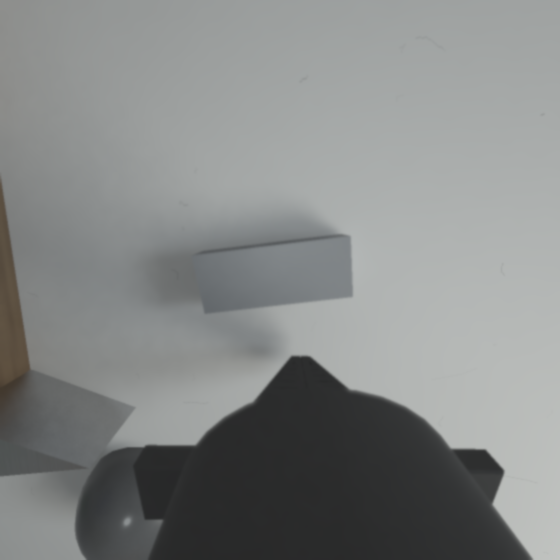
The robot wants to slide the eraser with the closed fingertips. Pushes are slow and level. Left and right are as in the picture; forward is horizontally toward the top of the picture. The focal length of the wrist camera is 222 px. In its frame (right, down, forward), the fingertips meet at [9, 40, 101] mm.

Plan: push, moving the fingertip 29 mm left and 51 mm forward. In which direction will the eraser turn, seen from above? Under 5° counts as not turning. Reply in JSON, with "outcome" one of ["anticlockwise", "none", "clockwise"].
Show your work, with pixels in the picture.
The push goes from [300, 368] to [230, 257].
In the picture, it goes mostly up.
The center of mass is at [274, 272].
The push's line passes left of the center of mass.
Pushing up, left of the center of mass, turns it clockwise.
Answer: {"outcome": "clockwise"}
